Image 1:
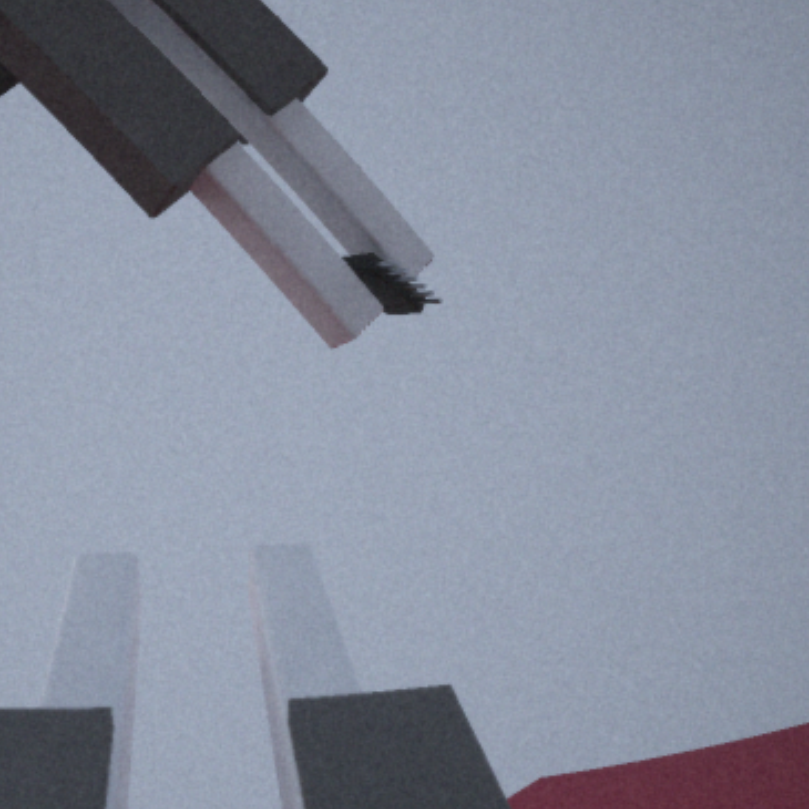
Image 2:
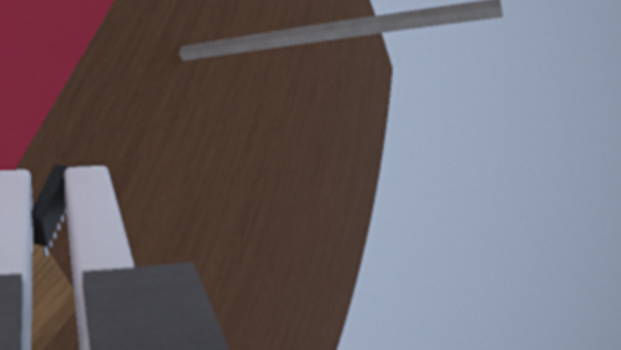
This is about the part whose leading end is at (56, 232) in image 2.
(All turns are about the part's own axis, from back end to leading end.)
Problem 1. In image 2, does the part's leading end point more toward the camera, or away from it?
Away

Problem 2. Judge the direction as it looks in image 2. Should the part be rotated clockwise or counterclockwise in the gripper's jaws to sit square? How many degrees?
Counterclockwise, 23°

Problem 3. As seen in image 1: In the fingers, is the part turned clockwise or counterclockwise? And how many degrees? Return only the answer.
Counterclockwise, 23°

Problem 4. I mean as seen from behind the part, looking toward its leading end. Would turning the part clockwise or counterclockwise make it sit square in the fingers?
Counterclockwise
